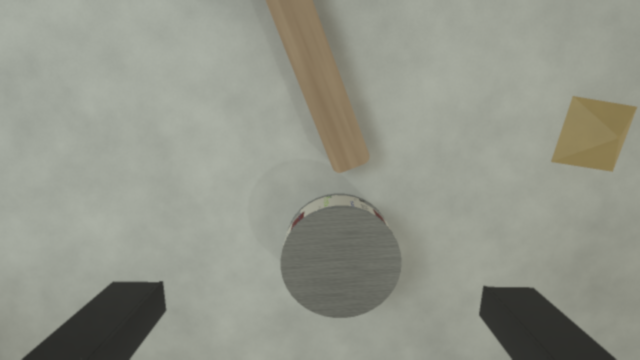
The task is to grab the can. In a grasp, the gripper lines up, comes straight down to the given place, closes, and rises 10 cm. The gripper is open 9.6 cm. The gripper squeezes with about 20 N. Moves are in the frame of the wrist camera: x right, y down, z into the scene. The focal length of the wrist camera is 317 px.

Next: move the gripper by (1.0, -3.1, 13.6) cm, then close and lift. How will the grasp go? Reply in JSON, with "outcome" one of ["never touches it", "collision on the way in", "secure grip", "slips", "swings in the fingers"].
{"outcome": "never touches it"}

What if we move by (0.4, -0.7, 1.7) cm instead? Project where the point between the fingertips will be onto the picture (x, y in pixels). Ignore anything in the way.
(332, 259)

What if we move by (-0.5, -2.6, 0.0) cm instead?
(305, 214)

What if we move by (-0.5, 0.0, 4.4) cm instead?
(310, 261)

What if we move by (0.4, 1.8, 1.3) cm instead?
(333, 335)
